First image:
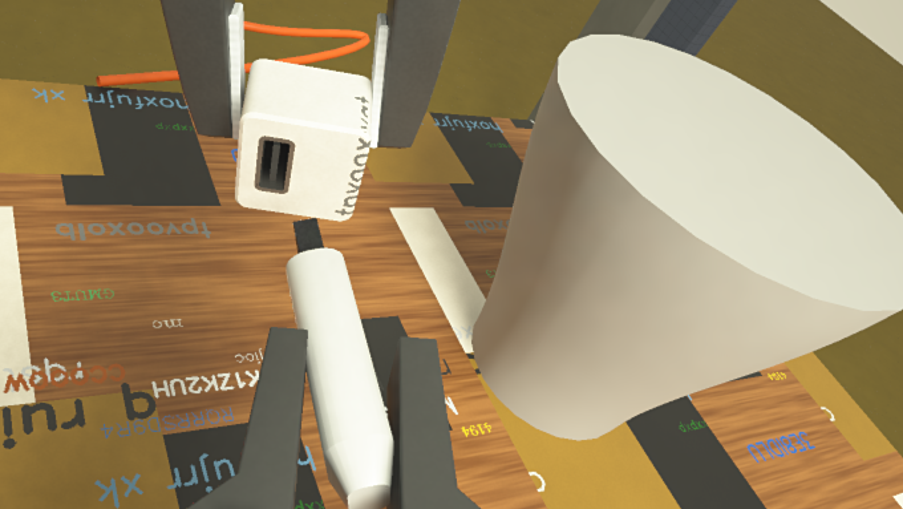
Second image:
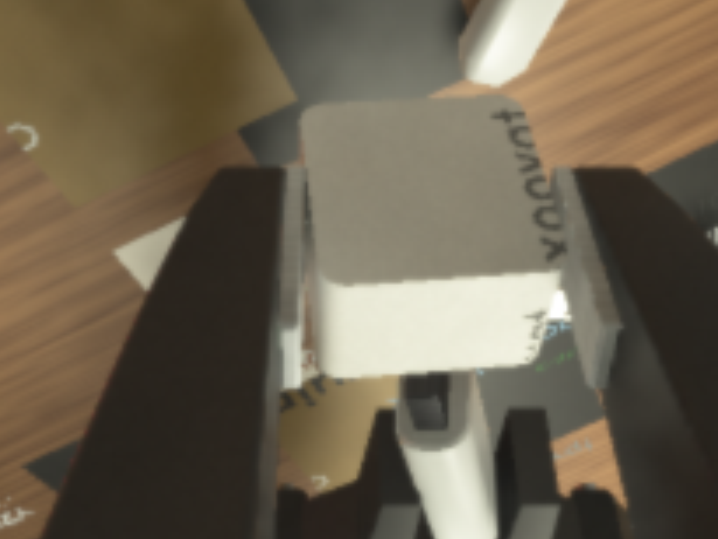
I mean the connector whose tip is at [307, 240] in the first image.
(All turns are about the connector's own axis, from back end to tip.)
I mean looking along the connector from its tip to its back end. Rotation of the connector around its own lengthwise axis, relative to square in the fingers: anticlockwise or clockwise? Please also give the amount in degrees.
7° clockwise
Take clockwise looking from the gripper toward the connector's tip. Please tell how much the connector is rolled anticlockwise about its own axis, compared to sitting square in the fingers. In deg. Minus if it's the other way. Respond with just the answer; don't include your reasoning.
7
